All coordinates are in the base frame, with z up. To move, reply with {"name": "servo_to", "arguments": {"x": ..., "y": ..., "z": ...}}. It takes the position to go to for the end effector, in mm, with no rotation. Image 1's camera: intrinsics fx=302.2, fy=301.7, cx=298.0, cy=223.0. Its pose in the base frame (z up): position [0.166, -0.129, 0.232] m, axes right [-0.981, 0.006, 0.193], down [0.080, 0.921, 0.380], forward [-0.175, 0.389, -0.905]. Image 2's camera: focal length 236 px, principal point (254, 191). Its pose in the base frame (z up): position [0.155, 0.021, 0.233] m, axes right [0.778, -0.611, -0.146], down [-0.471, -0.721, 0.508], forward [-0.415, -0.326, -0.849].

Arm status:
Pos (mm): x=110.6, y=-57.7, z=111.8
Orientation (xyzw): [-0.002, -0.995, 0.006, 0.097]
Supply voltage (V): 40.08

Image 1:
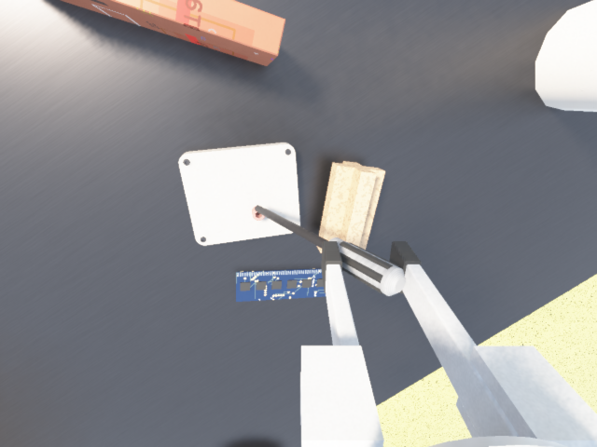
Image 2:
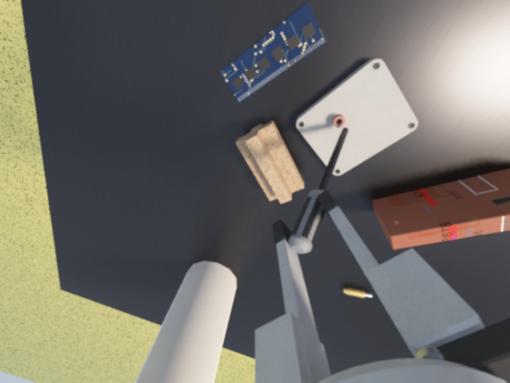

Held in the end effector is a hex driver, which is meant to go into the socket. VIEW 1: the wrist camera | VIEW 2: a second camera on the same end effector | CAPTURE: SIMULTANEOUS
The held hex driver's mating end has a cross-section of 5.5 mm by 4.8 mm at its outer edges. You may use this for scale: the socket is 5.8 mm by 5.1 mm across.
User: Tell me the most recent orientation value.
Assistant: [-0.002, -0.995, 0.006, 0.097]
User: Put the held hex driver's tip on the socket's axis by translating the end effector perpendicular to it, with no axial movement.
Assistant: {"name": "servo_to", "arguments": {"x": 109.7, "y": -50.5, "z": 111.8}}
